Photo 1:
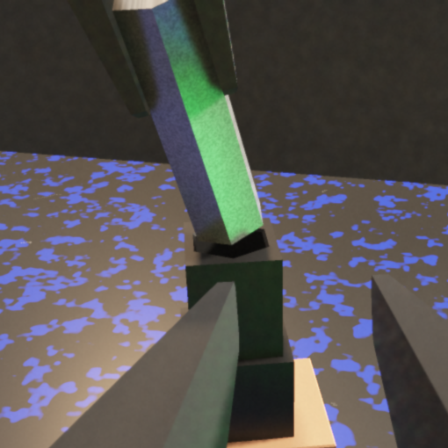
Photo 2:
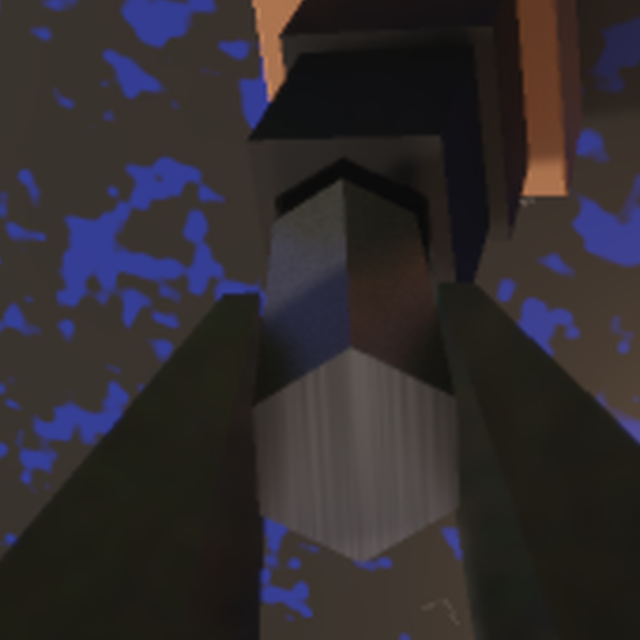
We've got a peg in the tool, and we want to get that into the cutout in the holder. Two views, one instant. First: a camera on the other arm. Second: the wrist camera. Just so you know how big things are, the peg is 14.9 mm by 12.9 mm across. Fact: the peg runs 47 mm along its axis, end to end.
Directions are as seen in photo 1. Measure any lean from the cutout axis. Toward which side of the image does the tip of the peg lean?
Right
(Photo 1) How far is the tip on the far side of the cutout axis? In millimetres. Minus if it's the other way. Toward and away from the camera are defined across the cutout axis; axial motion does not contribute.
0.0
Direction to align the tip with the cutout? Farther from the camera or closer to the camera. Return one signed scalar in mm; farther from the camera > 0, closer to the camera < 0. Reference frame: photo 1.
0.0
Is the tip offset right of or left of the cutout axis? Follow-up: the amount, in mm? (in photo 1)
0.0 mm
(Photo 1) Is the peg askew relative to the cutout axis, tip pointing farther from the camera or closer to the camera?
Farther
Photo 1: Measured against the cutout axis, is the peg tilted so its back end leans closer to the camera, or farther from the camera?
Closer
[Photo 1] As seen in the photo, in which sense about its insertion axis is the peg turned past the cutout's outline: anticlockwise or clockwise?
clockwise
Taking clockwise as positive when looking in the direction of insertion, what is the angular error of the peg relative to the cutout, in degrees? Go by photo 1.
3°
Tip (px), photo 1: (229, 221)
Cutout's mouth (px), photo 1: (230, 239)
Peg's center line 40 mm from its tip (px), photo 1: (166, 30)
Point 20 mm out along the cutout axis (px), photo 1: (226, 142)
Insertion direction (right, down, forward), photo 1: [0.02, 0.90, 0.44]
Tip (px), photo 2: (346, 257)
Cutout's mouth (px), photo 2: (355, 236)
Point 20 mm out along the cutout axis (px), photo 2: (307, 350)
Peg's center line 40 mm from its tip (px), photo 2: (354, 419)
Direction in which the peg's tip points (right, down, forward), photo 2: [0.05, -0.26, 0.96]
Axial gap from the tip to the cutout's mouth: 4.0 mm
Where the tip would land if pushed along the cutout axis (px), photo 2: (355, 236)
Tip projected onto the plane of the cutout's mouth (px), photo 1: (230, 239)
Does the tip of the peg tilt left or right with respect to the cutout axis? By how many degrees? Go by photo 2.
Left, 7°
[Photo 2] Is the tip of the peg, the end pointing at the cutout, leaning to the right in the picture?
No
